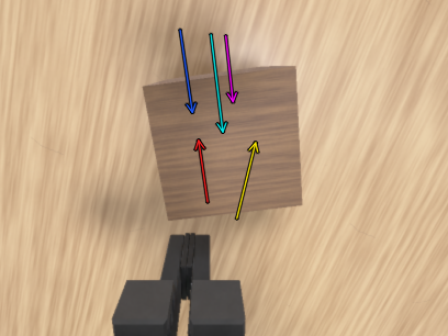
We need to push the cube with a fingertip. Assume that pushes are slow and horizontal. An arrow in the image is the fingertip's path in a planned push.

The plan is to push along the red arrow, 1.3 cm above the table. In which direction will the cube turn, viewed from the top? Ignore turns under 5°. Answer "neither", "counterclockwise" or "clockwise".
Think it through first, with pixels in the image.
The push goes from (207, 202) to (198, 140).
In the image, it goes mostly up.
The center of mass is at (223, 131). Projected to the push's height, it's at (221, 125).
The push's line passes left of the center of mass.
Pushing up, left of the center of mass, turns it clockwise.
Answer: clockwise
